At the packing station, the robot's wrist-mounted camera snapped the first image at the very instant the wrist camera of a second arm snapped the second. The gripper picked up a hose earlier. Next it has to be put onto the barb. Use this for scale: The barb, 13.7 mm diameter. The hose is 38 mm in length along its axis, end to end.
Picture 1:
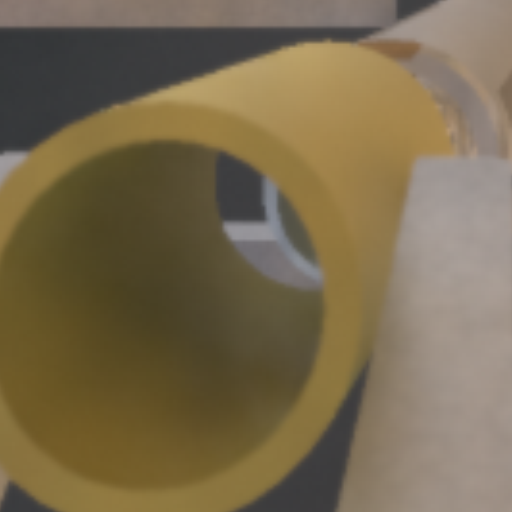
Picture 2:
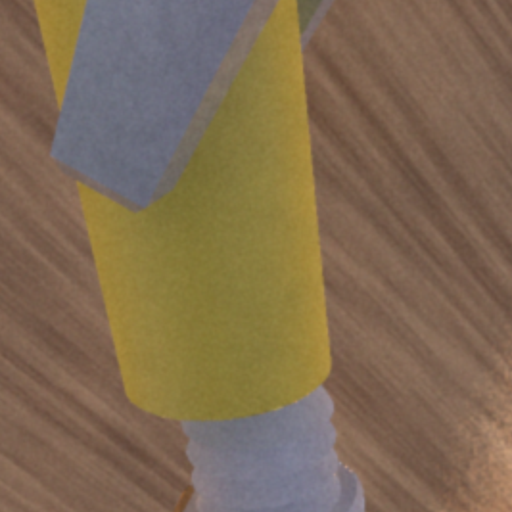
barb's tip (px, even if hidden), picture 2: (255, 384)
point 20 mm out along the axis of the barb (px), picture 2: (225, 157)
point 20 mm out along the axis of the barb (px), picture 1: (294, 258)
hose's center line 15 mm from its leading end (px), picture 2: (203, 203)
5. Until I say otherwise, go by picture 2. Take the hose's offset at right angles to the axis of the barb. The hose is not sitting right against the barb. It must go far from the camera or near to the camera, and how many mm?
Far from the camera, by 1 mm.
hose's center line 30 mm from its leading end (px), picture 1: (203, 274)
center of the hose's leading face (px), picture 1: (323, 176)
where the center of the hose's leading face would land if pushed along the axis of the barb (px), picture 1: (328, 172)
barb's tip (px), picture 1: (357, 193)
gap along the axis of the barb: 2 mm
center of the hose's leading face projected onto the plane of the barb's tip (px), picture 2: (234, 394)
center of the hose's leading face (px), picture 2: (231, 375)
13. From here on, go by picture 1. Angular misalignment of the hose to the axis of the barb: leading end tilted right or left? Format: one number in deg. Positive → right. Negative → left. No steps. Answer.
-0.2
